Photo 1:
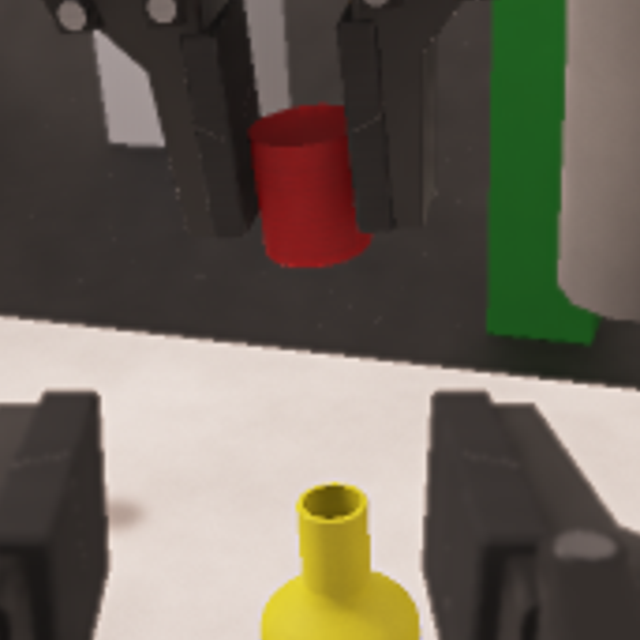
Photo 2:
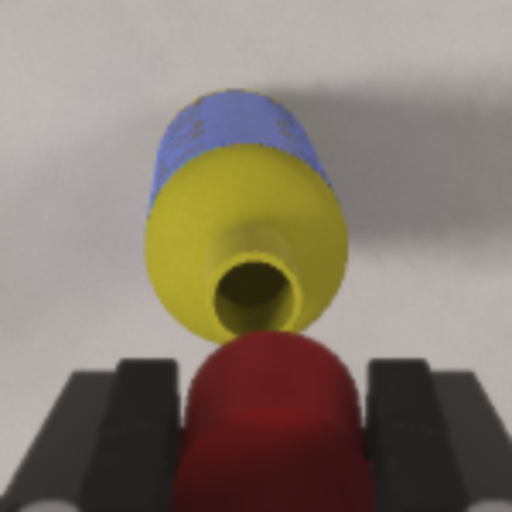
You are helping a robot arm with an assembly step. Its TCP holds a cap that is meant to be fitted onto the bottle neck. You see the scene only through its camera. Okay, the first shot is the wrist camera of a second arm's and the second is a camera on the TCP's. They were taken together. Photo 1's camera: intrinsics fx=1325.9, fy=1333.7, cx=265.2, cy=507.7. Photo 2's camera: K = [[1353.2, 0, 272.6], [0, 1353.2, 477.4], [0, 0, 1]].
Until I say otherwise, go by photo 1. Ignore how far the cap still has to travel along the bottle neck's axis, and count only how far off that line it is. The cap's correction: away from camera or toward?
Toward the camera.

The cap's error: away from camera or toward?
Away from the camera.

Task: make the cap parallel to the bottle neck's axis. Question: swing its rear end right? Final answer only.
Yes

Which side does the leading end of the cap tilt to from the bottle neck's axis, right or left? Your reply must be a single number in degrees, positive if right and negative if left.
3
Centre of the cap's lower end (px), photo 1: [318, 244]
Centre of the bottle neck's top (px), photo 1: [332, 501]
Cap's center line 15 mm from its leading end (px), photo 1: [308, 164]
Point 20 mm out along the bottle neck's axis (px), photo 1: [326, 416]
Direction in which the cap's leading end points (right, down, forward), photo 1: [0.14, 0.80, 0.58]
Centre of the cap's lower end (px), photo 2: [273, 412]
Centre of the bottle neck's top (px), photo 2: [254, 300]
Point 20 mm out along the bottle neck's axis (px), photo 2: [260, 341]
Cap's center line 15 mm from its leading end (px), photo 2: [273, 470]
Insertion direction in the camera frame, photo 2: [-0.05, -0.39, 0.92]
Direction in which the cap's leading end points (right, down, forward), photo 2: [0.00, -0.43, 0.90]
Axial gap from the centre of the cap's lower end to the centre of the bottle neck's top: 54.4 mm
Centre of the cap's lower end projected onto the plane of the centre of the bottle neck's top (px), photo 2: [253, 283]
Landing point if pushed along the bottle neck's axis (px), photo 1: [334, 494]

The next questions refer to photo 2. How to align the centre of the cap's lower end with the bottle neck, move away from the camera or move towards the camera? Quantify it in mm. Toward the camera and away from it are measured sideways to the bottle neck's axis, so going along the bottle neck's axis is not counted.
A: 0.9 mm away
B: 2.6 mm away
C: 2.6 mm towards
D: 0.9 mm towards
B

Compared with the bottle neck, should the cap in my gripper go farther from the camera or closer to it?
It should go farther from the camera.
